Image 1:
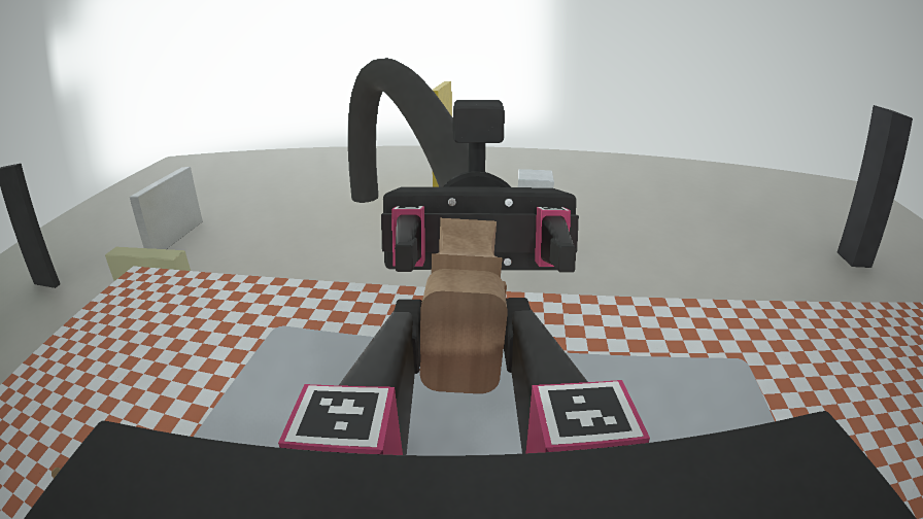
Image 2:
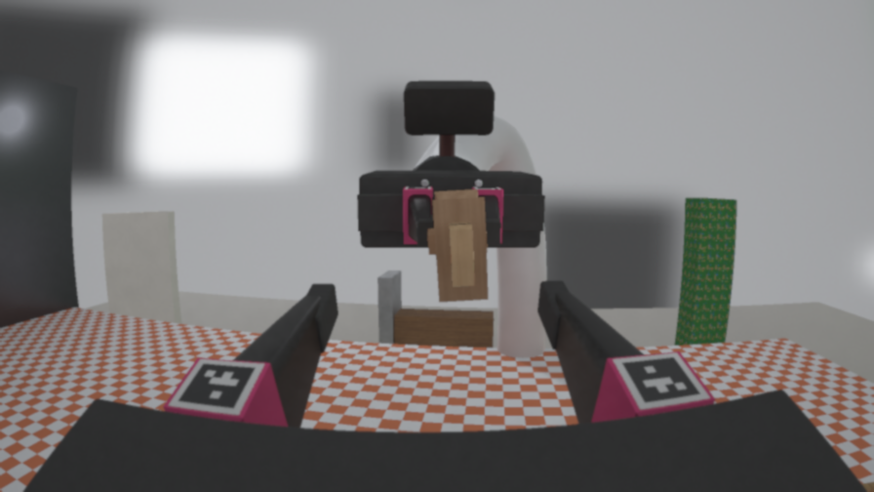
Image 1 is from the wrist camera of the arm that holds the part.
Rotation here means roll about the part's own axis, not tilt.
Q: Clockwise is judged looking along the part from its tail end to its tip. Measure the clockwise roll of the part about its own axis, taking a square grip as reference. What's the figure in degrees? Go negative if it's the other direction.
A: +4
